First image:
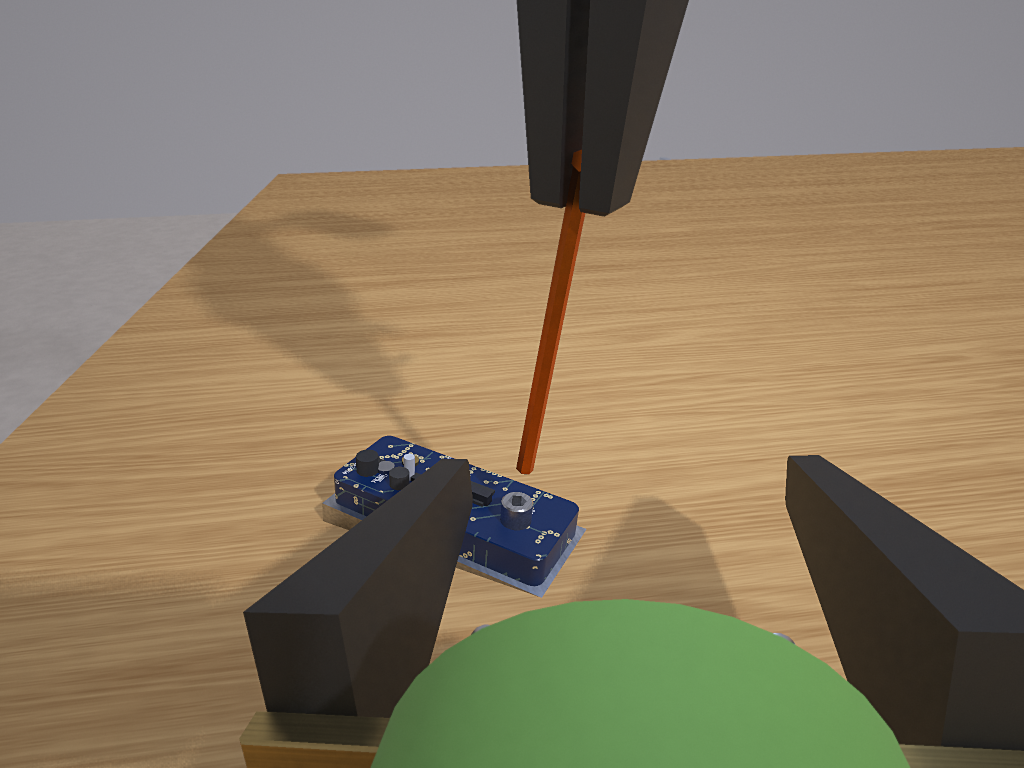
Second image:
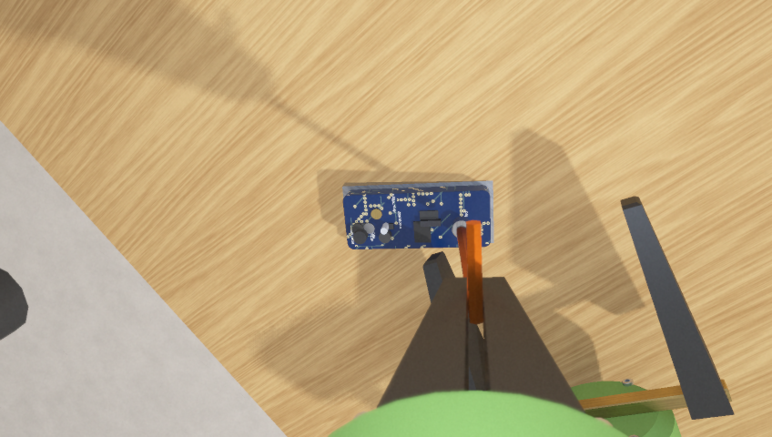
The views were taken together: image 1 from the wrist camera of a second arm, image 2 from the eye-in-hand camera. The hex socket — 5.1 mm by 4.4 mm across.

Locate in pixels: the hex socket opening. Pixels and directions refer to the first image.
(517, 500)
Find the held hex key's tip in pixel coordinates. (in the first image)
(524, 470)
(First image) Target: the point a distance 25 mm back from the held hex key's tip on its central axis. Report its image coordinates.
(540, 388)
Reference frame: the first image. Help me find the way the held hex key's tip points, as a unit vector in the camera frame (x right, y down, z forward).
[-0.15, 0.88, 0.45]
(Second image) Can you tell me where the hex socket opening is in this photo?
(461, 229)
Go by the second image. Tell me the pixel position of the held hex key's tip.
(461, 230)
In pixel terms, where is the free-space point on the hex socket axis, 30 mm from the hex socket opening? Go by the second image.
(460, 256)
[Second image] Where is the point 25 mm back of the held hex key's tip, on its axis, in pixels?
(464, 250)
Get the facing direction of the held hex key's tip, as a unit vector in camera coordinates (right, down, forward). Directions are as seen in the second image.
[0.08, -0.28, 0.96]
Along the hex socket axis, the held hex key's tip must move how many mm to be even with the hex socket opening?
8 mm
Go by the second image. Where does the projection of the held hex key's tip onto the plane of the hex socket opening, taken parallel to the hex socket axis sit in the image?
(461, 224)
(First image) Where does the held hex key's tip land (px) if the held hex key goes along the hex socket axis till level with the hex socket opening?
(522, 495)
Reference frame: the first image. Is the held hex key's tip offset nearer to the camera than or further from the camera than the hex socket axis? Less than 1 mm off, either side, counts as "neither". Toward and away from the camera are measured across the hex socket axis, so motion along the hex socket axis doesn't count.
Further
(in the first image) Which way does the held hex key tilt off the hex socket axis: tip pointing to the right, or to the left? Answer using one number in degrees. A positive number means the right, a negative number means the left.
-5
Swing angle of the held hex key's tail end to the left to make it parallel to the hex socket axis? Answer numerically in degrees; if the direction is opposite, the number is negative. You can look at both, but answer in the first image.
5
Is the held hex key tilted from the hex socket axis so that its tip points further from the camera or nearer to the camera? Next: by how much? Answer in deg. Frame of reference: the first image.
1° nearer
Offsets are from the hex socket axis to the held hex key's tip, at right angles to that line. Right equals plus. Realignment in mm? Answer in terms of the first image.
-1 mm
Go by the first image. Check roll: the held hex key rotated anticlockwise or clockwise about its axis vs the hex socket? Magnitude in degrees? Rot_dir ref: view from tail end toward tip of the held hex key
0°
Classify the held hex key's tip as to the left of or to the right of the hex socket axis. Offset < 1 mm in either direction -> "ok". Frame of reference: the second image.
ok
